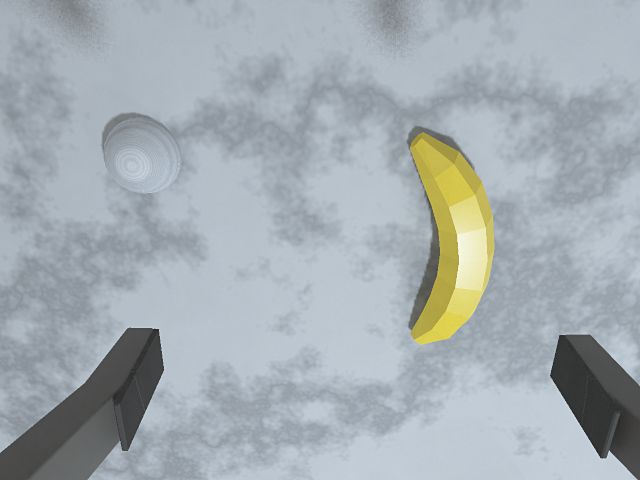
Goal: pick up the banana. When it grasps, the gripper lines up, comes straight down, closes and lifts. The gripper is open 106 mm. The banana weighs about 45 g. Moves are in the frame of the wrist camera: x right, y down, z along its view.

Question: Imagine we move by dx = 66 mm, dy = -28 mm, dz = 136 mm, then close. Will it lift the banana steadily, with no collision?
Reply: Yes.

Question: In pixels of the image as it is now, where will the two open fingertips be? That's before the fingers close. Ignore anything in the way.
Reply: (364, 243) and (564, 246)

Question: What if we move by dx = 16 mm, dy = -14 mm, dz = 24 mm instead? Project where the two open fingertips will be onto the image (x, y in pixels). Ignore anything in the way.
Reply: (235, 288) and (571, 293)

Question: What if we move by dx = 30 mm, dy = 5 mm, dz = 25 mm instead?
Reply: (278, 349) and (612, 354)
